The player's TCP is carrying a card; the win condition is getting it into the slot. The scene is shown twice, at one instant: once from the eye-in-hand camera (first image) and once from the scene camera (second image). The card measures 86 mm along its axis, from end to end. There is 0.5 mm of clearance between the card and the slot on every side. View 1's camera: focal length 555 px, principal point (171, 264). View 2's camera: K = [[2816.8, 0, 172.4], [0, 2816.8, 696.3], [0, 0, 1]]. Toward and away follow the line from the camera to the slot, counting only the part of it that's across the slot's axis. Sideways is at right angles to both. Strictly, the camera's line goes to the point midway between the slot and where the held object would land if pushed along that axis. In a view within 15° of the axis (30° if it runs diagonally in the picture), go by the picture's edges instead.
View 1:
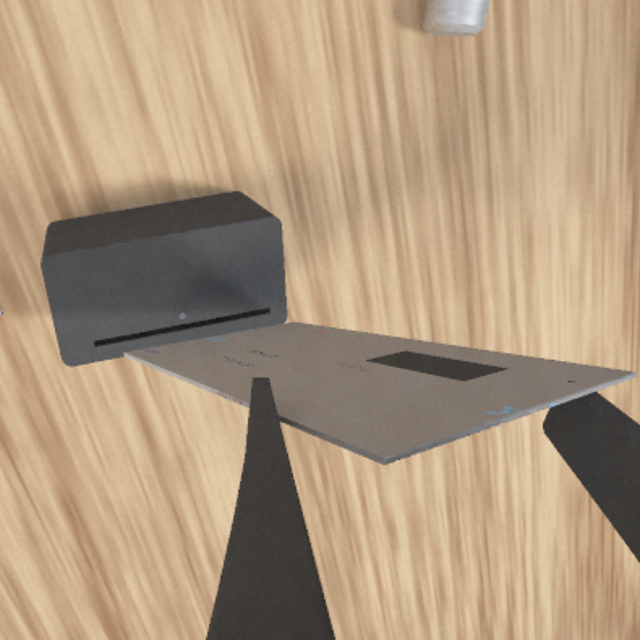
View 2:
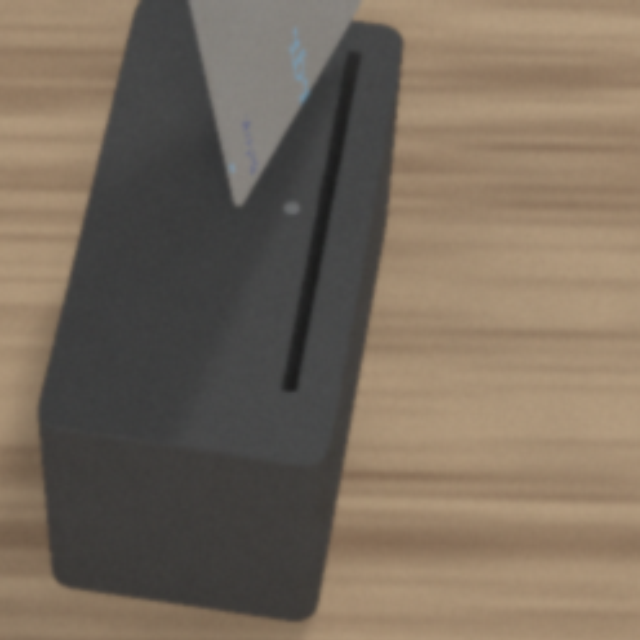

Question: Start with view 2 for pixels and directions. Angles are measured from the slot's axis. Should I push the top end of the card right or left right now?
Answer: Right
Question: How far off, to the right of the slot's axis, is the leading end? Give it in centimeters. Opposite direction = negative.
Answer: -0.26
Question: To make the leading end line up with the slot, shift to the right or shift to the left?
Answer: Right
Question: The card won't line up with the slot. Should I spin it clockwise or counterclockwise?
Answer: Spin it 7° counterclockwise.
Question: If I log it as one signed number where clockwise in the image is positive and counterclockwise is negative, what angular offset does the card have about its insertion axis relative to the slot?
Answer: 7°
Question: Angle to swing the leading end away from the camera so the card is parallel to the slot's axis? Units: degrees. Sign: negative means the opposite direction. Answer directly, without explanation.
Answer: 21
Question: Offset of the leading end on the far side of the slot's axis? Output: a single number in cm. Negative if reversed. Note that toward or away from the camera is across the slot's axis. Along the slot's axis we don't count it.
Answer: 0.65
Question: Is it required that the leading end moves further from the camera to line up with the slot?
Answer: No
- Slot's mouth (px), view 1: (183, 327)
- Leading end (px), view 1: (215, 337)
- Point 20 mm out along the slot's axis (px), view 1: (197, 358)
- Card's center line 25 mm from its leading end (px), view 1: (268, 349)
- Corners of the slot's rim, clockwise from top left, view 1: (95, 341), (268, 308), (269, 313), (96, 346)
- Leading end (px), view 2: (308, 88)
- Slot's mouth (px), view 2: (322, 214)
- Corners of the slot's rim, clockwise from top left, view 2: (347, 52), (361, 54), (296, 388), (282, 386)
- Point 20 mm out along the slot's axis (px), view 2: (329, 109)
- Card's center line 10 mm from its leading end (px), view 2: (294, 14)
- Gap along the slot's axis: 1.62 cm
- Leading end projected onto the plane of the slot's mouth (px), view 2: (304, 173)
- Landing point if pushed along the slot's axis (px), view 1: (202, 313)
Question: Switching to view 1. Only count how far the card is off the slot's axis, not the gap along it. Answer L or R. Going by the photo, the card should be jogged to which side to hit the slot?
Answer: L
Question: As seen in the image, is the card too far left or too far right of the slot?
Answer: Too far right
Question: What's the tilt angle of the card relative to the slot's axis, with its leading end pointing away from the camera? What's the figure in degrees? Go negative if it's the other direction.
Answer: 10
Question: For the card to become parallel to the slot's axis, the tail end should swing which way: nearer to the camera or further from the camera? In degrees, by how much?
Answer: Further, 10°
